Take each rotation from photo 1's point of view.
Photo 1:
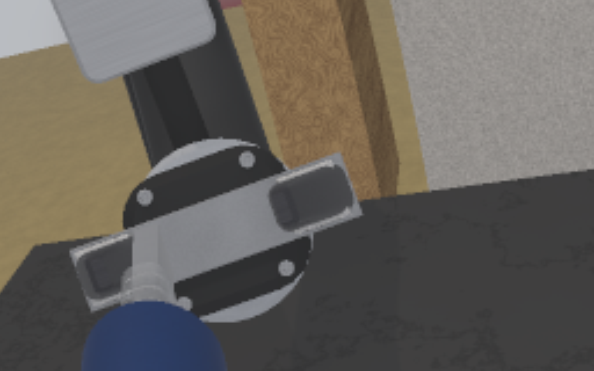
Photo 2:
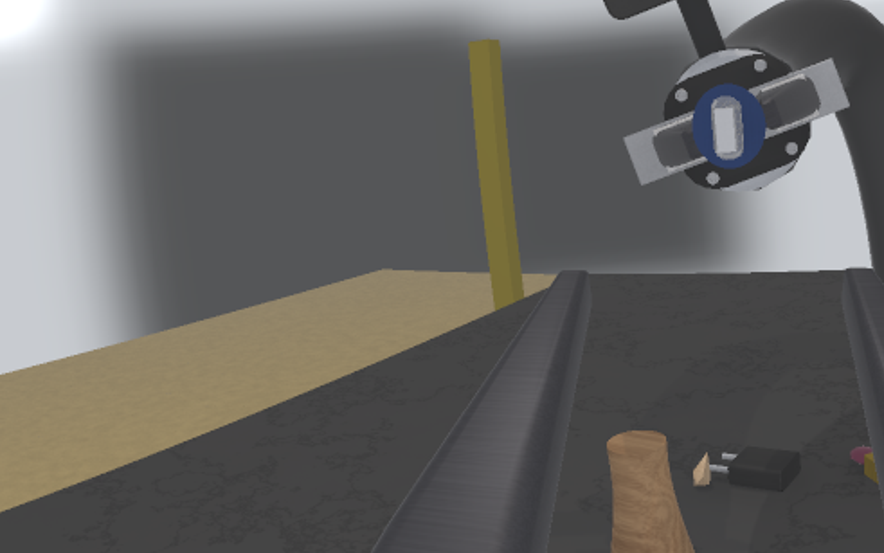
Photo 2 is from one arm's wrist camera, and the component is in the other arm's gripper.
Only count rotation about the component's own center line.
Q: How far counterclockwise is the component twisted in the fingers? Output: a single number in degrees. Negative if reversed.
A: 16
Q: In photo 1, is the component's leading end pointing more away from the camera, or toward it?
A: away
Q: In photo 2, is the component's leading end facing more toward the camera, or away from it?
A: toward
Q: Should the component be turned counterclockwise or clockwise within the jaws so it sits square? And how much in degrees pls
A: clockwise, 16 degrees
